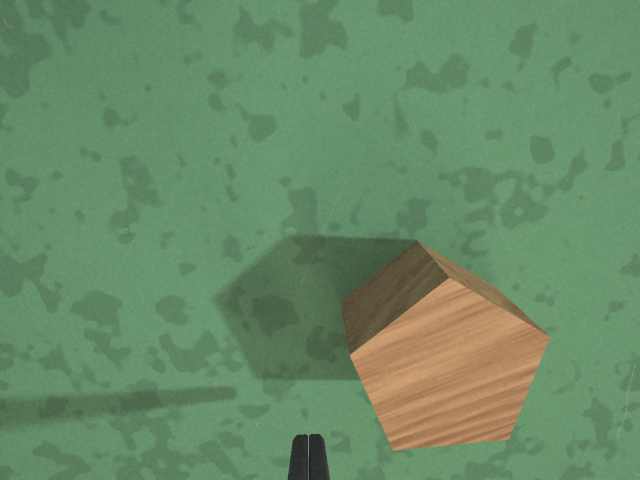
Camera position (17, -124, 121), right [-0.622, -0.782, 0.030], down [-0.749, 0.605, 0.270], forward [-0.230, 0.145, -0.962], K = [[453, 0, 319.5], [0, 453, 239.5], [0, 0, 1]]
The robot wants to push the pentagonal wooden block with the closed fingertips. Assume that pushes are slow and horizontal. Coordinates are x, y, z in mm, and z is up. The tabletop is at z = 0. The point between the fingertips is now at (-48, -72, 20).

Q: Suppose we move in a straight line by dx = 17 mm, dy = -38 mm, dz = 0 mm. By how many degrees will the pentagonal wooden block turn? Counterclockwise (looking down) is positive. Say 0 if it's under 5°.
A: -35

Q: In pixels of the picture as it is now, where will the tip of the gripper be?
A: (388, 309)
